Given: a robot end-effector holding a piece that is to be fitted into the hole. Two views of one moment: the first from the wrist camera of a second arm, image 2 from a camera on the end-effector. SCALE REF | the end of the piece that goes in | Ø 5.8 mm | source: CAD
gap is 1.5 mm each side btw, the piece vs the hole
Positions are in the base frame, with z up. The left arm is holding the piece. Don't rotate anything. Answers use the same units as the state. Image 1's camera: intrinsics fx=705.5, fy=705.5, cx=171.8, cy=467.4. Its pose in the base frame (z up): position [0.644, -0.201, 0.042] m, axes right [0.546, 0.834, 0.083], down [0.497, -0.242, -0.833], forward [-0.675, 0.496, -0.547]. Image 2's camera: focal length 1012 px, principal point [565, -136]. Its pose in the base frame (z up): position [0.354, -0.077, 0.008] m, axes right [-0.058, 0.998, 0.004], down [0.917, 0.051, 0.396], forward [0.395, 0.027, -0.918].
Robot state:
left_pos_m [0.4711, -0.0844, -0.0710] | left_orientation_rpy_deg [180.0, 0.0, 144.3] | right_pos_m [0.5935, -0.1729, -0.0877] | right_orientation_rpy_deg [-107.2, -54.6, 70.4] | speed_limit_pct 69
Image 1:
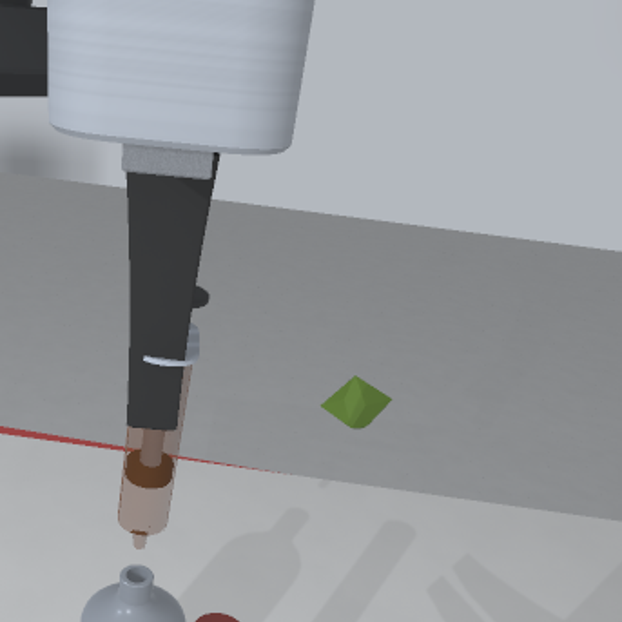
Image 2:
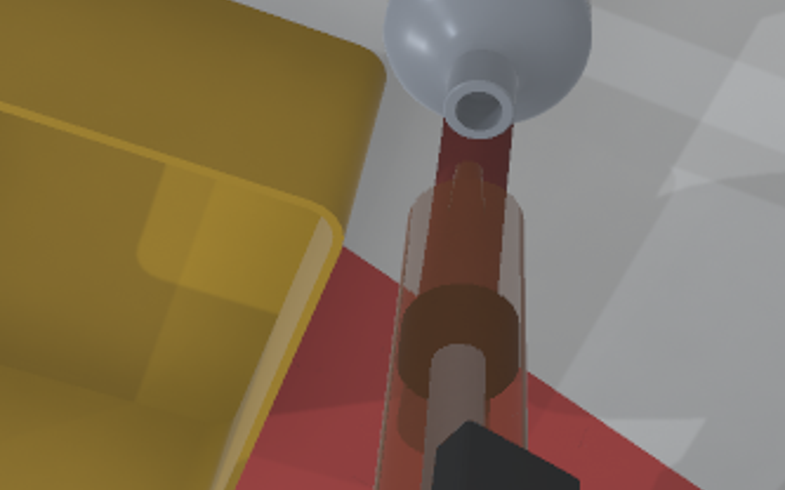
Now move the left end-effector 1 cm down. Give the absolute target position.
[0.4711, -0.0844, -0.0810]

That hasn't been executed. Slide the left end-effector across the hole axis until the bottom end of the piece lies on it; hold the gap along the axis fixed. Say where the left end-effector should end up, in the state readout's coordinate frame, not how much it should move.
[0.4704, -0.0838, -0.0710]
